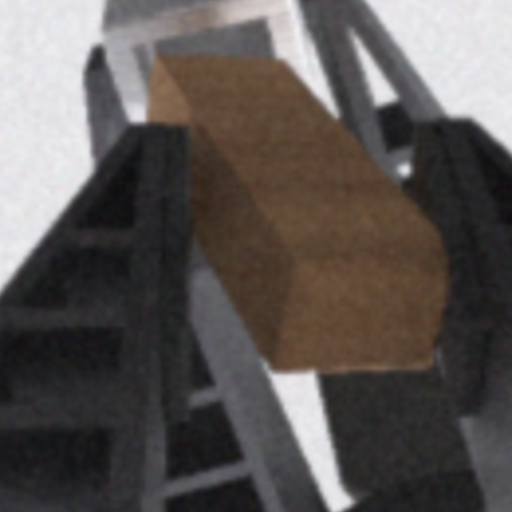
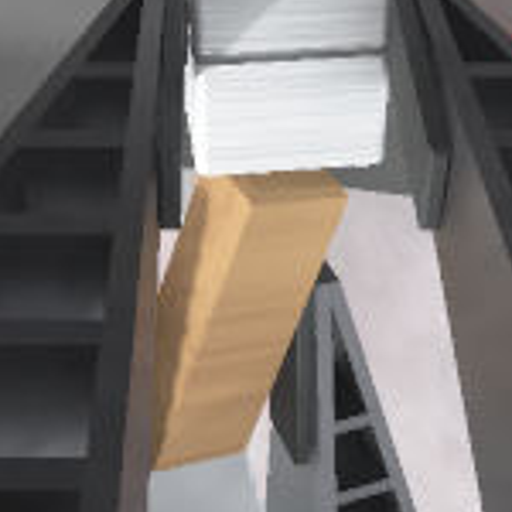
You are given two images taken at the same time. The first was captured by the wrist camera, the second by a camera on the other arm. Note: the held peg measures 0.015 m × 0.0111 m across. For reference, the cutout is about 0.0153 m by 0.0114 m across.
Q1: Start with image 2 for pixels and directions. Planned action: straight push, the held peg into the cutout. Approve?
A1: Not yet. Swing the held peg's rear end 17 deg right and 2 deg to the far side, pivoting on its leading end. Twist it 24 deg counterclockwise, as seen from its rear end. Then push it straight in.

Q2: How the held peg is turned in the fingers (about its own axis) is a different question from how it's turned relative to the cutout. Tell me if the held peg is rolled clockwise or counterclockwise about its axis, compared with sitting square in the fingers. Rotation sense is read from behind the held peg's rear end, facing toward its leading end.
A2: clockwise

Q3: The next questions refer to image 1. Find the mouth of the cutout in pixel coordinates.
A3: (211, 76)

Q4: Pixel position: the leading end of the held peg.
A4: (209, 98)

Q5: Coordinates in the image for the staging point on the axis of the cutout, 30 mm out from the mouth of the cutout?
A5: (212, 229)

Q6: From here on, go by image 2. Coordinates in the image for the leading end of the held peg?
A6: (281, 166)

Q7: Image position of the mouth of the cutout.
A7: (280, 131)

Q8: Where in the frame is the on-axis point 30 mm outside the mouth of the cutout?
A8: (277, 326)

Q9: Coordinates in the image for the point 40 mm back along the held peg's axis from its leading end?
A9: (190, 407)

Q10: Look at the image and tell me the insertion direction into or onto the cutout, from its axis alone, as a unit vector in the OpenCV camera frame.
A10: [-0.01, -0.90, -0.43]

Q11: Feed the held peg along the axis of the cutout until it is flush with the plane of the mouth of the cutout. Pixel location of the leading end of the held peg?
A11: (281, 131)

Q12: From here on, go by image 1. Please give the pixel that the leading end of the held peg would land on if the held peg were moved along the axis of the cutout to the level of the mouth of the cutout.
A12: (209, 76)
